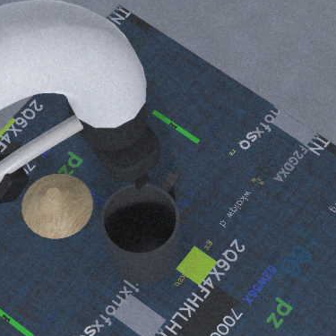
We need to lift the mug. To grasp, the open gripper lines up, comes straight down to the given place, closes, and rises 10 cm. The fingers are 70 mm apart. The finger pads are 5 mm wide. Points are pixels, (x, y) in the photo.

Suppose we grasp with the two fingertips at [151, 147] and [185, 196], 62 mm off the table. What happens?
It slips out as the fingers close.
